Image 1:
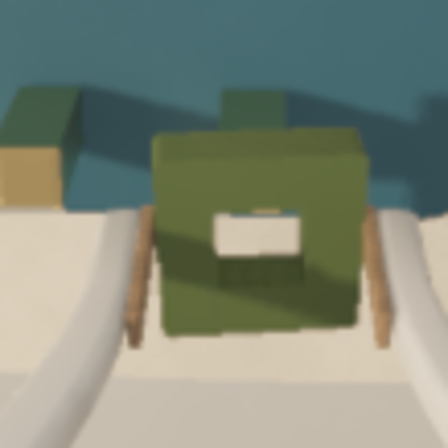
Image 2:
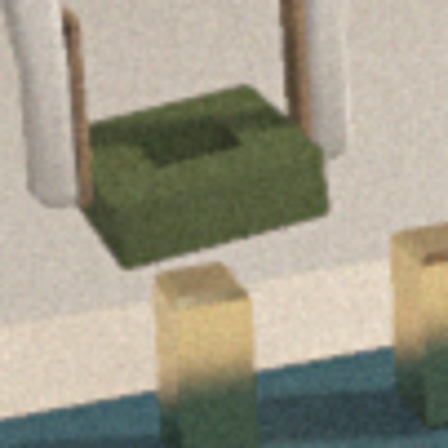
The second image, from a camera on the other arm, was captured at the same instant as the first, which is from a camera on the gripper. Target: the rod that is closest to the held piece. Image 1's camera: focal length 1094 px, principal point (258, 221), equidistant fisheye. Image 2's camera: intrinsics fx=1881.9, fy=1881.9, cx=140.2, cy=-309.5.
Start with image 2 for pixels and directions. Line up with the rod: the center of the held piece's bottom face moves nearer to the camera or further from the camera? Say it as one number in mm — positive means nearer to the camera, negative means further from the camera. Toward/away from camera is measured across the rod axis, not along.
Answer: -1.6
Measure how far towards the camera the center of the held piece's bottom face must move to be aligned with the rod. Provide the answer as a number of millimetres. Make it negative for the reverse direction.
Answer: -1.6
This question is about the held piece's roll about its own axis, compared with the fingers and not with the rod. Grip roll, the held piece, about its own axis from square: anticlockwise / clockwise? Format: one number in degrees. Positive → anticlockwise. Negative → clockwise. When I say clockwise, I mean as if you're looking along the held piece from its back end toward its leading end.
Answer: 0
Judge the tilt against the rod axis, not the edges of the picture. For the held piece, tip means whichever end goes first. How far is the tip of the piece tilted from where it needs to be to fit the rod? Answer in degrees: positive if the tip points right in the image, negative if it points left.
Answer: +5°
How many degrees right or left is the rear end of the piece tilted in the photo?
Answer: 5° left.
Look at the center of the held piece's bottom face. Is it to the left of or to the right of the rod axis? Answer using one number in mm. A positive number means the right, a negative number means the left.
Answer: -0.5
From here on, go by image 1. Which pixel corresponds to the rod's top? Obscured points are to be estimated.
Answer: (250, 187)
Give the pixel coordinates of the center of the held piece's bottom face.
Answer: (256, 218)
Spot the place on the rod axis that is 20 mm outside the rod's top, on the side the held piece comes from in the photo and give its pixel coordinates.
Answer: (249, 254)
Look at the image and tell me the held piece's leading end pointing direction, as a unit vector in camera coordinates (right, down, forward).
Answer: [-0.09, -0.52, 0.85]
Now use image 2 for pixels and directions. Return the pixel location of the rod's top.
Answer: (201, 278)
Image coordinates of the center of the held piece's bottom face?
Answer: (194, 202)
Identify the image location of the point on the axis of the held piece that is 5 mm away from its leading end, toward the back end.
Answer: (189, 168)
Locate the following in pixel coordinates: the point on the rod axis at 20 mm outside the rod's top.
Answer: (194, 143)
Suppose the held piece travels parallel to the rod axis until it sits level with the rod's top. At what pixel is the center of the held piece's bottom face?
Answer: (198, 283)
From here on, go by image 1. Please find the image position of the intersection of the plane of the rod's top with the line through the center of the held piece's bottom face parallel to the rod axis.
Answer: (256, 179)
